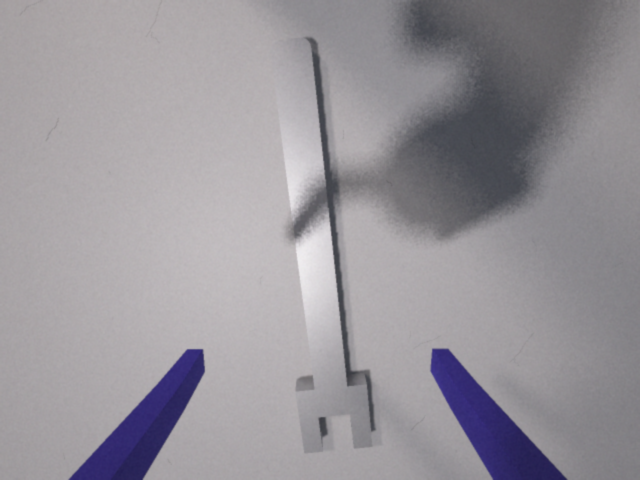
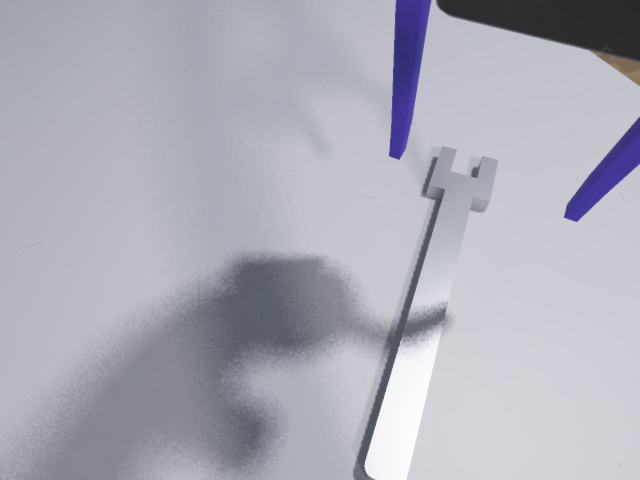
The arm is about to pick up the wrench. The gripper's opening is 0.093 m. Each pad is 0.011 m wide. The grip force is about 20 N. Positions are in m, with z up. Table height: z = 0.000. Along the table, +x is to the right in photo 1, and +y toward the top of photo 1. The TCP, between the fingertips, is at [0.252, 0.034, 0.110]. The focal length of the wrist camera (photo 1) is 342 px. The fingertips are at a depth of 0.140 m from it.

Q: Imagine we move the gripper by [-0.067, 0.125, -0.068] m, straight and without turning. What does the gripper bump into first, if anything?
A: Nothing

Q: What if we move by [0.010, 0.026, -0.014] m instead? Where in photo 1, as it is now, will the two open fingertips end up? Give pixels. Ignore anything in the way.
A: [234, 286] and [448, 286]

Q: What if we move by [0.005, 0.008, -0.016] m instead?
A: [225, 323] and [432, 323]
